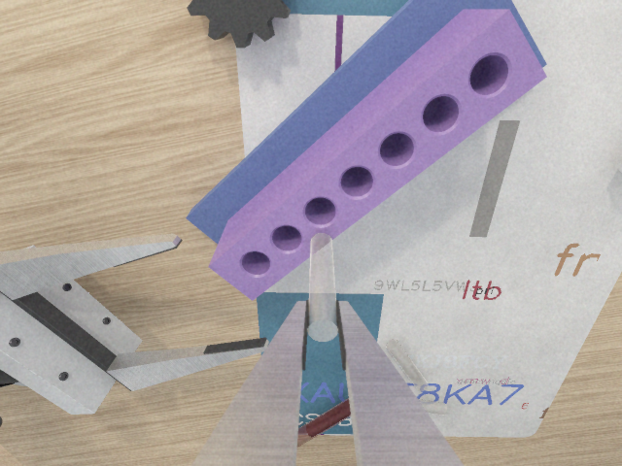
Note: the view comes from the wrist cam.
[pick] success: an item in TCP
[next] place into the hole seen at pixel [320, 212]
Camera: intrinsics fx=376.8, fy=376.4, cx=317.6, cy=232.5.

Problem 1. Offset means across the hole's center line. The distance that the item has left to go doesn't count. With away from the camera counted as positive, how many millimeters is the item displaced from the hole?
16 mm
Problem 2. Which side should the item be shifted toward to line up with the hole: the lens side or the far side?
the lens side
